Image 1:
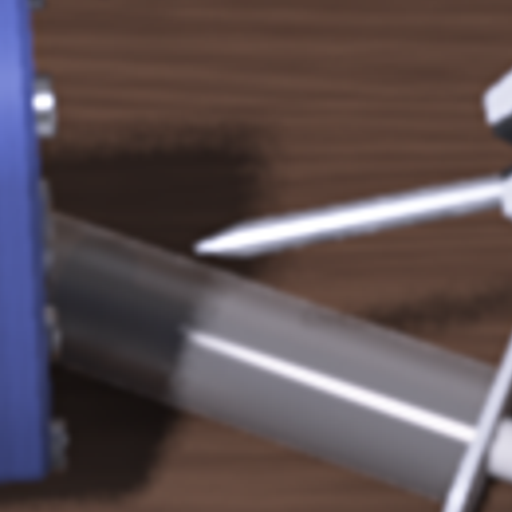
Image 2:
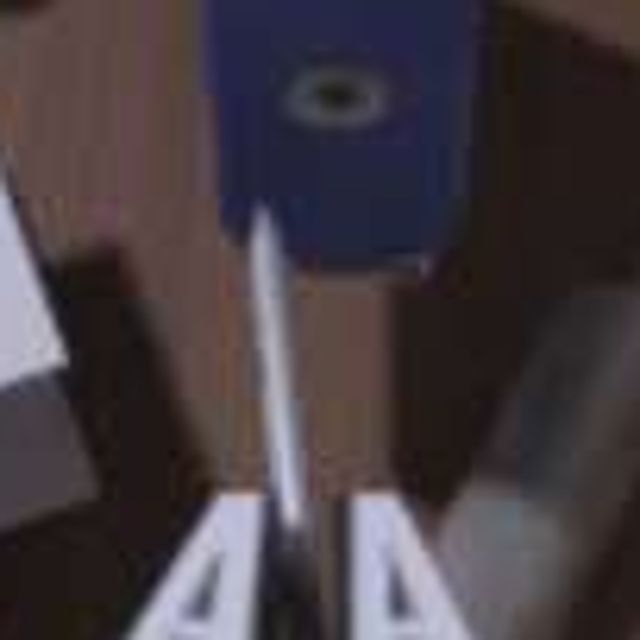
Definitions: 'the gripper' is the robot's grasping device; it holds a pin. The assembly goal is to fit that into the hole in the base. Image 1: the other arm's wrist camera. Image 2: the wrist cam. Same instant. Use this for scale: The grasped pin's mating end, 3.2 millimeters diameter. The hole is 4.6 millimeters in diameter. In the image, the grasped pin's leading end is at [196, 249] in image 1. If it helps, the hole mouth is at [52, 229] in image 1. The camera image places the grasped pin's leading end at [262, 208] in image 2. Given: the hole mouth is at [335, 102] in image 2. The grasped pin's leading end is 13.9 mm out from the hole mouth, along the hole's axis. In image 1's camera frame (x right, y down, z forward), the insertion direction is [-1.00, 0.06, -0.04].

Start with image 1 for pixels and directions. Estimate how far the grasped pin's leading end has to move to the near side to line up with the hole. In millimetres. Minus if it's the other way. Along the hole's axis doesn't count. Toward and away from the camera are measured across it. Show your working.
Image 1: tip at [196, 249], hole at [52, 229]
Image 2: tip at [262, 208], hole at [335, 102]
Let g be the gap along the axis, d the offset away from image 1's camera, and s the offset downward in image 1
s ≈ 2.9 mm
In image 1 it looks 14.1 mm out along the axis: 1.0 g - 0.02 d = 14.1
In image 2 it looks -6.4 mm across the axis (right is positive): 0.54 d - 0.84 s = -6.4
Solving: g = 14.0 mm, d = -7.3 mm
Answer: -7.3
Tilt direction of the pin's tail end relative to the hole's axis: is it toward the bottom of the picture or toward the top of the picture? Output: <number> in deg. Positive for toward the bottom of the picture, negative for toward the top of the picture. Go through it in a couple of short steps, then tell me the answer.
Tip at [196, 249]
20 mm back along its center line: [393, 211]
If it were straight, that would be at [397, 236]
The difference has a component of 25.0 px toward the top of the picture
At about 10.09 px/mm, that's 25.0 / 10.09 = 2.5 mm
Its tail end leans asin(2.5 / 20) = 7° that way, so its tip points toward the bottom of the picture
Answer: -7
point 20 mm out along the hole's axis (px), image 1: [249, 217]
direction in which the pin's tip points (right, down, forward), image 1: [-0.98, 0.19, -0.04]
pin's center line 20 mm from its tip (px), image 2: [283, 408]
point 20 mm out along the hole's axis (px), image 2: [334, 294]
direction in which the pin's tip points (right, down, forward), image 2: [-0.11, -0.84, 0.54]
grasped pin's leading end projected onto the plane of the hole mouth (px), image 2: [266, 74]
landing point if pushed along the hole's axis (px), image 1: [55, 258]
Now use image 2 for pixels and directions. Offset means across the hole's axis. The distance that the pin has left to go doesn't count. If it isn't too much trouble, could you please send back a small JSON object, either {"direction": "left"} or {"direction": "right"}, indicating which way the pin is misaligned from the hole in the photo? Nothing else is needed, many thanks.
{"direction": "left"}
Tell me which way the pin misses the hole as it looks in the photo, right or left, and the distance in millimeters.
Left, 6.5 millimeters
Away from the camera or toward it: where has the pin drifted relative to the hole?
Toward it
